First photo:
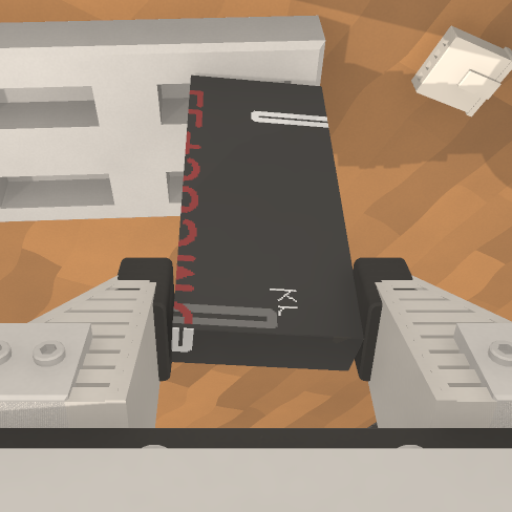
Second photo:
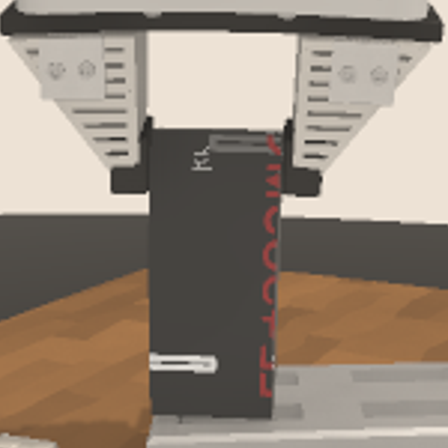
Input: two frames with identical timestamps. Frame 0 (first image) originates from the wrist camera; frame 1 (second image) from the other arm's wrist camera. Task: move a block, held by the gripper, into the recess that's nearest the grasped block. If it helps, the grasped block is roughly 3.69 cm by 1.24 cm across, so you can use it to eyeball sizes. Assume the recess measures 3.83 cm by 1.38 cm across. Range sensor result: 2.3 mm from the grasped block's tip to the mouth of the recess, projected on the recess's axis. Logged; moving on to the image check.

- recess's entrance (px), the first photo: [224, 103]
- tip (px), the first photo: [254, 99]
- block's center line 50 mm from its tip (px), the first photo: [259, 224]
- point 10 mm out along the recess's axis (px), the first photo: [226, 123]
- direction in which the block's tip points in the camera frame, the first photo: [0.00, -0.76, 0.65]
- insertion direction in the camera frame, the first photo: [-0.05, -0.75, 0.66]
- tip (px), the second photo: [213, 410]
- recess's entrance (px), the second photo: [241, 413]
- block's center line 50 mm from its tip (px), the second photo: [214, 249]
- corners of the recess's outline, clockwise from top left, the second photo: [181, 407], [301, 403], [303, 419], [178, 423]
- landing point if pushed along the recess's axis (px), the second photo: [213, 417]
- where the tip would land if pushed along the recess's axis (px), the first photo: [253, 94]
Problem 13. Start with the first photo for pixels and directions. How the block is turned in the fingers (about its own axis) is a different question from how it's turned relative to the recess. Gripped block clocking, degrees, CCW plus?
-6°
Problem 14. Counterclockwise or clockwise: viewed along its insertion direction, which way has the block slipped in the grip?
It has slipped clockwise in the grip.
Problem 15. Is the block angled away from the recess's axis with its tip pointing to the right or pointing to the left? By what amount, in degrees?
right, 3 degrees
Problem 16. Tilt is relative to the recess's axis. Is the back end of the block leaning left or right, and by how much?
Left, 3°
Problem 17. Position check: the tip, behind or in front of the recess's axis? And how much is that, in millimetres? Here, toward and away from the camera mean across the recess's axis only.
in front, 2 mm
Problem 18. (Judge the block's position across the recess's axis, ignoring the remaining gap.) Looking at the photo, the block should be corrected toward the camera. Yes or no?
No
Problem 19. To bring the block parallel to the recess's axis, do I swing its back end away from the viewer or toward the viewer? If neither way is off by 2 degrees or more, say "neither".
neither
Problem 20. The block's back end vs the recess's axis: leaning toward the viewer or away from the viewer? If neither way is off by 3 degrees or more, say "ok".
ok
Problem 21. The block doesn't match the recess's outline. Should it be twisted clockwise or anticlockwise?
anticlockwise
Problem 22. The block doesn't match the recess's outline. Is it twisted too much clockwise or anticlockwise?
clockwise
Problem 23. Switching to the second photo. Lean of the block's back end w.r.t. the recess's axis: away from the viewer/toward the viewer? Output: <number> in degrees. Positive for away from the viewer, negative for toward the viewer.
1
